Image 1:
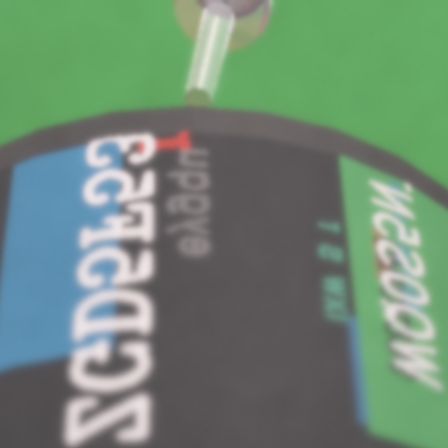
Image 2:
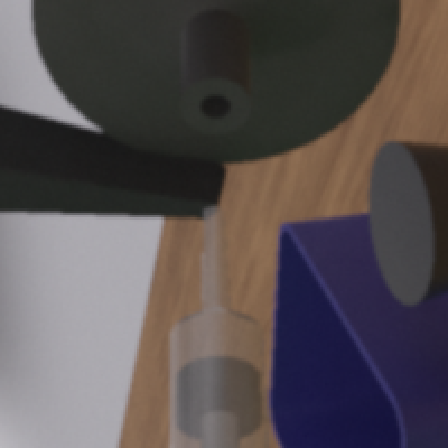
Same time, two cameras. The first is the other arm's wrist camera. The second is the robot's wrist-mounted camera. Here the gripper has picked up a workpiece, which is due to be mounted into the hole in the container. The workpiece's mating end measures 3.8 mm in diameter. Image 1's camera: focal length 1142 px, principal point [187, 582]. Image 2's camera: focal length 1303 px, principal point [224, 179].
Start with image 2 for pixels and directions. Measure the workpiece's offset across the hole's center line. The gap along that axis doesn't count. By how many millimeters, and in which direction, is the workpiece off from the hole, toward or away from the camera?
1.2 mm away from the camera
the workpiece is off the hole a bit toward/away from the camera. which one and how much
away, 1.2 mm
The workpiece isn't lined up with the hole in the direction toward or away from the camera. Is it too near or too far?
Too far
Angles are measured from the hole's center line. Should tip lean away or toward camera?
away
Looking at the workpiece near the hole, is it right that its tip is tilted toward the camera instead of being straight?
Yes
